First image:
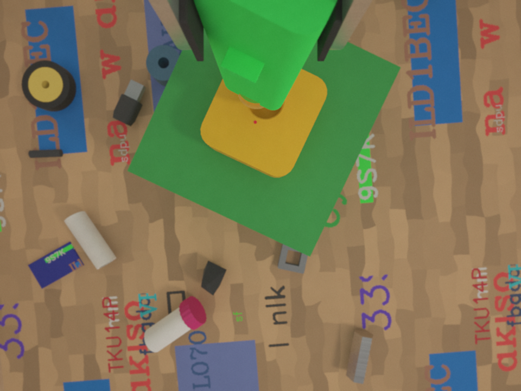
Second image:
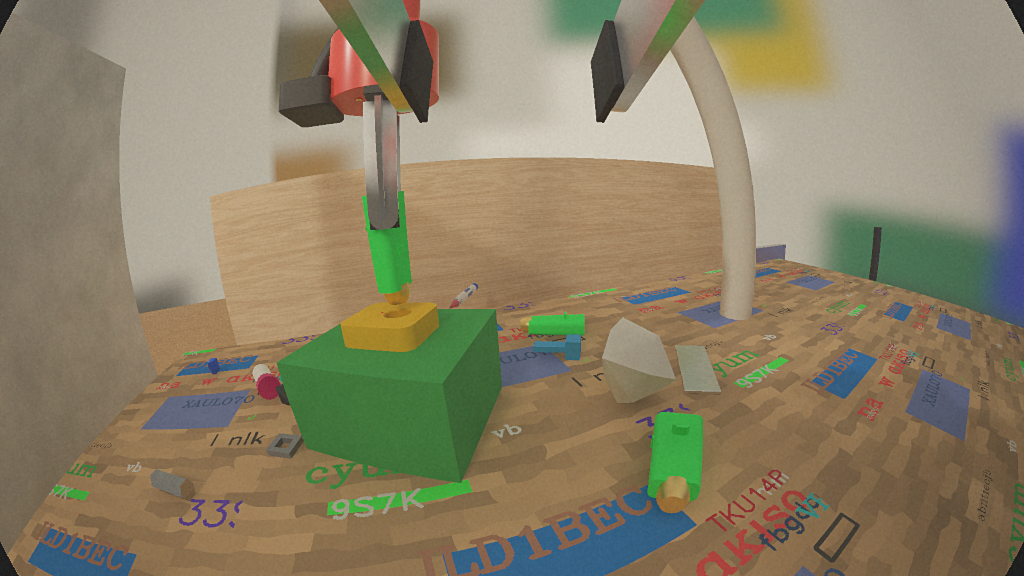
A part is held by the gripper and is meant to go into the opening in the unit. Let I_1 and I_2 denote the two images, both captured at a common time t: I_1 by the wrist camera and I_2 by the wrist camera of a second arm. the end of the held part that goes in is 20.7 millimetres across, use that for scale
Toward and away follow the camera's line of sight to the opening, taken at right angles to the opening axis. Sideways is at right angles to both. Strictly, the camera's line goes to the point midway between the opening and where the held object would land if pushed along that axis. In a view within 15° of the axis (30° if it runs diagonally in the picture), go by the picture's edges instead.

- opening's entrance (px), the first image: (265, 100)
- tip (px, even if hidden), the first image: (256, 92)
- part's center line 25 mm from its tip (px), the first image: (257, 74)
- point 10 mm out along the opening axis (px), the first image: (265, 94)
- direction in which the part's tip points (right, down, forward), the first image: [-0.03, -0.04, 1.00]
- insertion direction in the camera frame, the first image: [0.00, -0.03, 1.00]
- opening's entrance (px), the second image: (397, 313)
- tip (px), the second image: (398, 301)
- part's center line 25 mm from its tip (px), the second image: (393, 270)
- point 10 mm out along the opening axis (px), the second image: (395, 300)
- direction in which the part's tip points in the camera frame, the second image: [0.07, 0.96, 0.29]
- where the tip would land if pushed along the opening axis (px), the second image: (399, 310)
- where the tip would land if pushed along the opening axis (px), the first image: (256, 97)
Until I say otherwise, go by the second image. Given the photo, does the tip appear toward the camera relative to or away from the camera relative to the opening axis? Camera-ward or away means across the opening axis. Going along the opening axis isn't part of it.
away
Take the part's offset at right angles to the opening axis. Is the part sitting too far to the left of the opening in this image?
No
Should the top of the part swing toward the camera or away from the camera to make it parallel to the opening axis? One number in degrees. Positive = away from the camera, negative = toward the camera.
1.9
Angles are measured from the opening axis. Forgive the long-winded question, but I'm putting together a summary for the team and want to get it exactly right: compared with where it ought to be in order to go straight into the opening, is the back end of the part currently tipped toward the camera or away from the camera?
Toward
